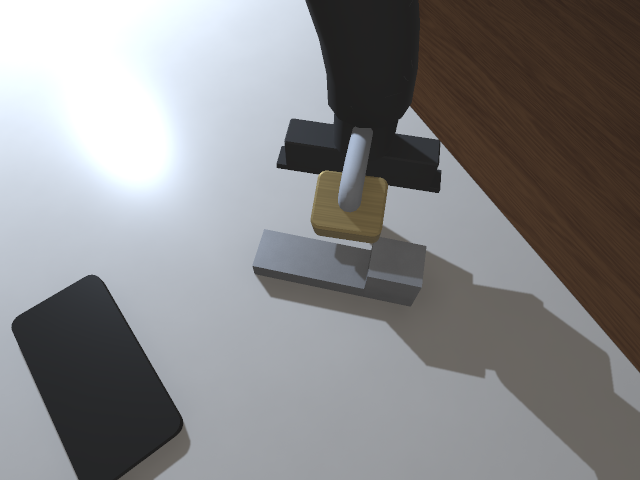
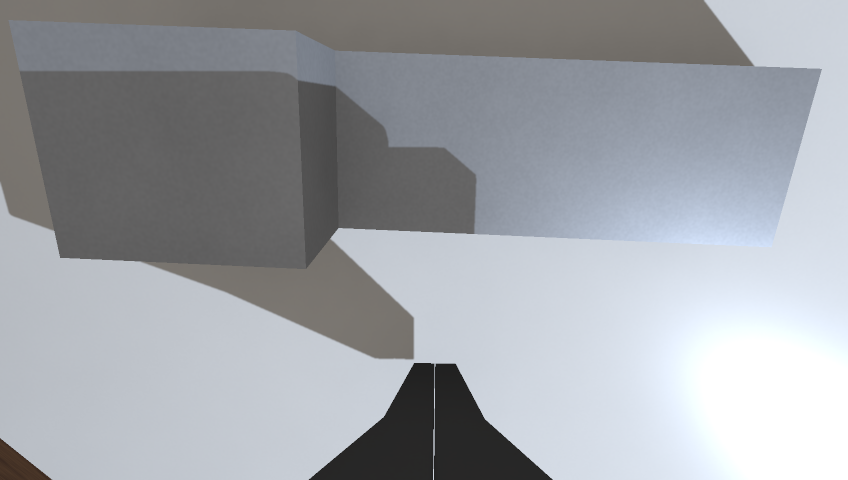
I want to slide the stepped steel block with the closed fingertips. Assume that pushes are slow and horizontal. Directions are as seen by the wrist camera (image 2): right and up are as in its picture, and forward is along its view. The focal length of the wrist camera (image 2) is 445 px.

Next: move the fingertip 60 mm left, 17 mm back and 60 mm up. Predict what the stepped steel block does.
It slides, and turns clockwise by about 20° (seen from above).
